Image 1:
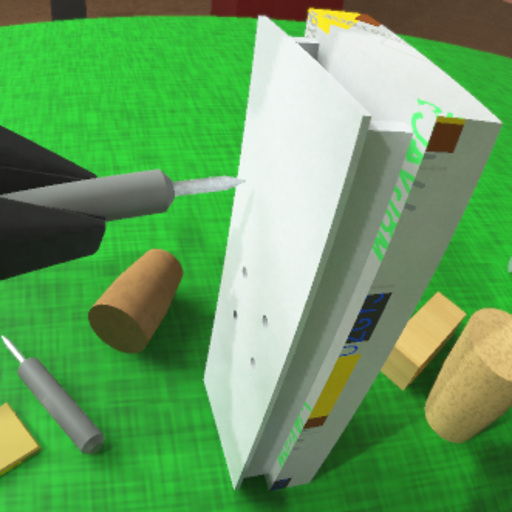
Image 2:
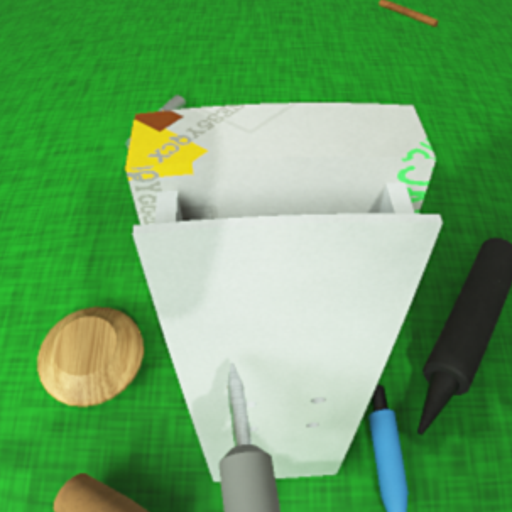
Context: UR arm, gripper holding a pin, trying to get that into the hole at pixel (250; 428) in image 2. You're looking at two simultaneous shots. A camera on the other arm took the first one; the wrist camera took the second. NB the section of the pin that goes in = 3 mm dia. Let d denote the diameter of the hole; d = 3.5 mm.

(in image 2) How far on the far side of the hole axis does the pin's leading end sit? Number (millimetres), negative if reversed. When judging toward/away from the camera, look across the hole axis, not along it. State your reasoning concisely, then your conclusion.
Image 2: leading end at [232, 363], hole at [250, 428]
Image 1: leading end at [245, 180], hole at [235, 316]
Let g be the gap along the axis, d the offset away from image 2's camera, and s the offset to the right in image 2
s ≈ -3.2 mm
In image 2 it looks -11.8 mm out along the axis: 0.94 g + 0.35 d = -11.8
In image 1 it looks -27.7 mm across the axis (down is positive): 0.62 d + 0.78 s = -27.7
Solving: g = 2.6 mm, d = -40.7 mm
Answer: -40.7

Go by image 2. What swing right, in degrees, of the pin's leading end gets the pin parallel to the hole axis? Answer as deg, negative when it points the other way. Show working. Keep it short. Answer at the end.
Leading end at [232, 363]
20 mm back along its center line: [246, 471]
If it were straight, that would be at [236, 471]
The difference has a component of 9.9 px right
At about 6.14 px/mm, that's 9.9 / 6.14 = 1.6 mm
Its tail end leans asin(1.6 / 20) = 5° that way, so its leading end points left
Answer: 5

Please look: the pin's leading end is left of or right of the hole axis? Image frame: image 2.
left

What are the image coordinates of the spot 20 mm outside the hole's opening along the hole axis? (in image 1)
[159, 325]

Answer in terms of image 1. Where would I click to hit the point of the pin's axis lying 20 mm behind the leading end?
[152, 192]

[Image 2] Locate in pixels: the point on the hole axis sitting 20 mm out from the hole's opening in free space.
[255, 507]

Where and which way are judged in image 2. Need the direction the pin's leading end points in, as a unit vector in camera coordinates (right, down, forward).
[-0.14, -0.90, 0.42]

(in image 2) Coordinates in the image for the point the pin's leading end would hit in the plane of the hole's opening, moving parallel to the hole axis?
[231, 349]

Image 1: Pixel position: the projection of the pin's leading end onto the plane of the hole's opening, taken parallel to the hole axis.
[257, 180]

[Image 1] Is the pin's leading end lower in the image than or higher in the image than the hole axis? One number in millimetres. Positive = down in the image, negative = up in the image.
-30.9

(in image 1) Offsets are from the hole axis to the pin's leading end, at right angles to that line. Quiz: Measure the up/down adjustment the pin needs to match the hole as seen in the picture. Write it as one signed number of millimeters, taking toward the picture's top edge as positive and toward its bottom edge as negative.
-30.9 mm
